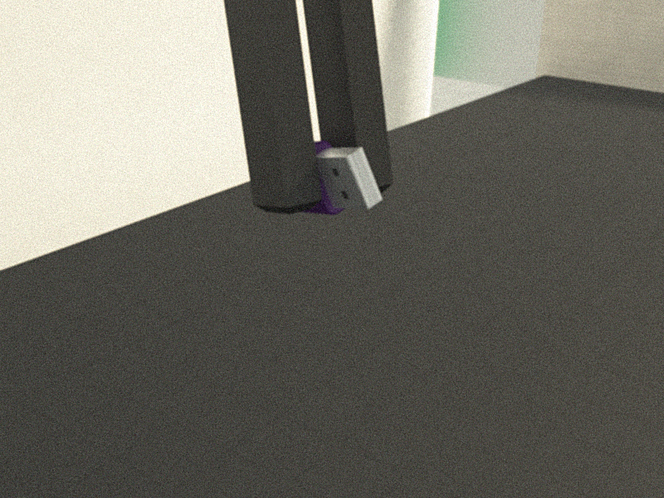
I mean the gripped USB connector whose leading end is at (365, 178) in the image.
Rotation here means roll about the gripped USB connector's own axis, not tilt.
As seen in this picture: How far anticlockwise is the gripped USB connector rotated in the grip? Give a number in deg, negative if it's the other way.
18

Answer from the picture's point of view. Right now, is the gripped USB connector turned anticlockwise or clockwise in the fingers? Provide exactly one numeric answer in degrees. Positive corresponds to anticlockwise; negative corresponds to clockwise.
18

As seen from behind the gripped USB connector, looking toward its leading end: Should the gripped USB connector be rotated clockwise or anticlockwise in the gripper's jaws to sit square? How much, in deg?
18° anticlockwise
